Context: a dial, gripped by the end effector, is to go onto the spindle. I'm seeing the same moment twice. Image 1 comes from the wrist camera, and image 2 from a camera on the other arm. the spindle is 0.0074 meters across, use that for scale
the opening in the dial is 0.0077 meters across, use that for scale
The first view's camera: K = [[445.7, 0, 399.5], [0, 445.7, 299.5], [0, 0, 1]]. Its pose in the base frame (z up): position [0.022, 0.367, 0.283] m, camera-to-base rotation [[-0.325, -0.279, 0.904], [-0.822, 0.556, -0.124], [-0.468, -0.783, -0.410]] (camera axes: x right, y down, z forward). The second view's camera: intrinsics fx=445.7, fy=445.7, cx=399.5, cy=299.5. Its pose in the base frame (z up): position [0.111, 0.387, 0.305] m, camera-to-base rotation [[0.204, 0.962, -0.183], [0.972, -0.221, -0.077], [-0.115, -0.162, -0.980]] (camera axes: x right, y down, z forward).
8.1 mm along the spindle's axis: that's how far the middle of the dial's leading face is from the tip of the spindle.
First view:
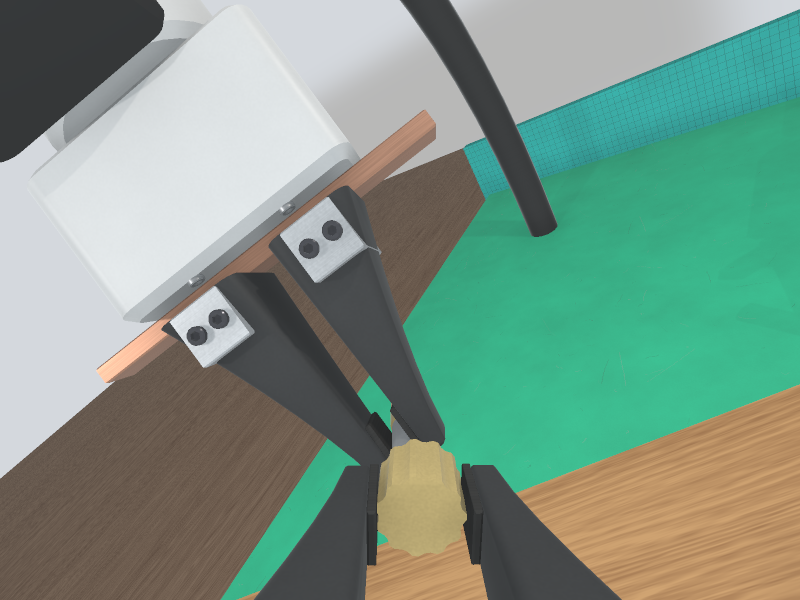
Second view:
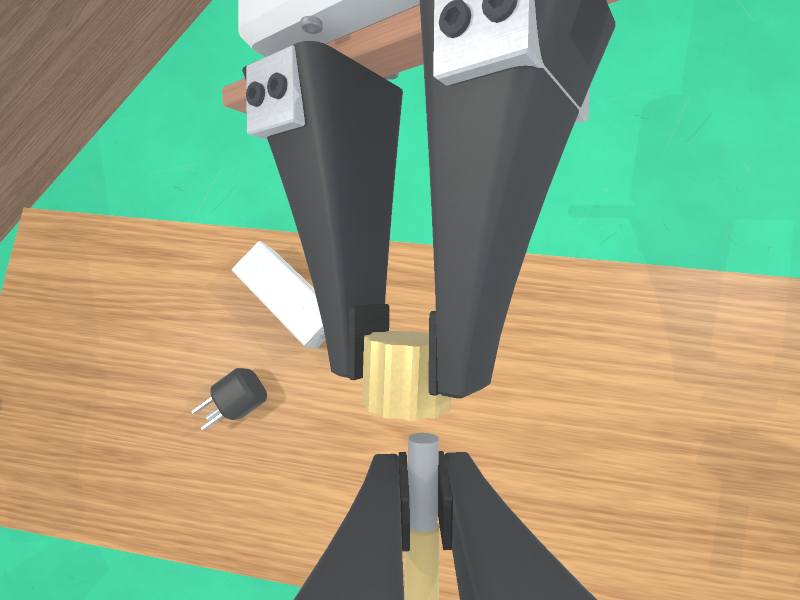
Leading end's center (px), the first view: (419, 474)
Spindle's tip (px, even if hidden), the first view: (405, 464)
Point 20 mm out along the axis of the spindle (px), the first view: (407, 512)
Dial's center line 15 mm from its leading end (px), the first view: (420, 513)
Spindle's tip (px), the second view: (423, 438)
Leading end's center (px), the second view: (406, 404)
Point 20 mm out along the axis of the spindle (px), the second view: (424, 356)
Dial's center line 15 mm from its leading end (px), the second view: (408, 344)
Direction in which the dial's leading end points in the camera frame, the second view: [-0.04, 1.00, 0.09]
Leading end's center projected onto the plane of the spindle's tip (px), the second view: (405, 437)
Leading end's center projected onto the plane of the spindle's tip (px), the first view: (418, 457)
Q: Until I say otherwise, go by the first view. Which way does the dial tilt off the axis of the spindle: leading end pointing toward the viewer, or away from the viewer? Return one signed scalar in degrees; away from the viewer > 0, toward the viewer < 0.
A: 1
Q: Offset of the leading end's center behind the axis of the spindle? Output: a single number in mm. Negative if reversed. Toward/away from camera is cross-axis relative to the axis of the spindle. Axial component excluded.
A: -2
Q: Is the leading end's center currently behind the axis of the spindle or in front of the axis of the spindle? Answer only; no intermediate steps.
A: In front
